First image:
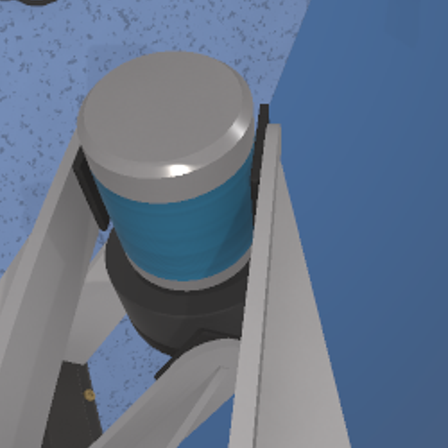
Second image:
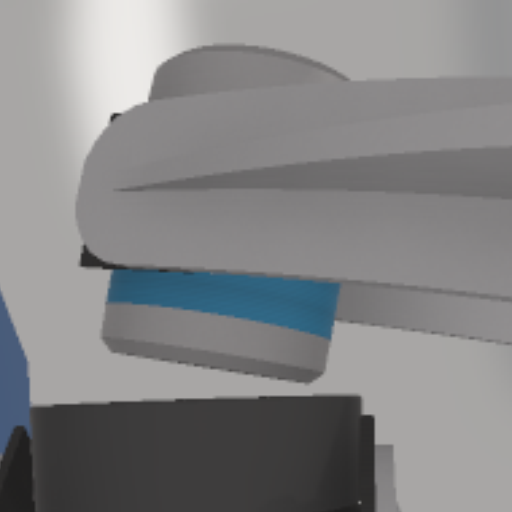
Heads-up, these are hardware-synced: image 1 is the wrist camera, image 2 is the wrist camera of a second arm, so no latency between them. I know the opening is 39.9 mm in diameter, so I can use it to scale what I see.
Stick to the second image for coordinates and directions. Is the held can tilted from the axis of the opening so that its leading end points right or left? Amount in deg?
11° left
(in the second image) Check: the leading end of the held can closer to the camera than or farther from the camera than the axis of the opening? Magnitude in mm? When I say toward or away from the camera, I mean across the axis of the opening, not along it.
2 mm closer
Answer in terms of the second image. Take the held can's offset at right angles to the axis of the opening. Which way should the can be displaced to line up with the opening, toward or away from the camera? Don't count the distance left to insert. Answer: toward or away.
away
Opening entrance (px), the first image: (197, 236)
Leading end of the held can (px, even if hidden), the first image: (191, 233)
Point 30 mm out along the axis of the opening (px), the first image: (174, 149)
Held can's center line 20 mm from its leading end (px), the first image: (180, 186)
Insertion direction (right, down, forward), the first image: [0.10, 0.80, 0.59]
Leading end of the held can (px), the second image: (210, 367)
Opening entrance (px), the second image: (195, 398)
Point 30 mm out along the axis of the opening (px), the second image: (192, 212)
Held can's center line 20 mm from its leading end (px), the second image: (232, 242)
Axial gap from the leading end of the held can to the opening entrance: 5 mm
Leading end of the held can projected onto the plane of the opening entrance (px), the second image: (211, 398)
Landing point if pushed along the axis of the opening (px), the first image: (194, 245)
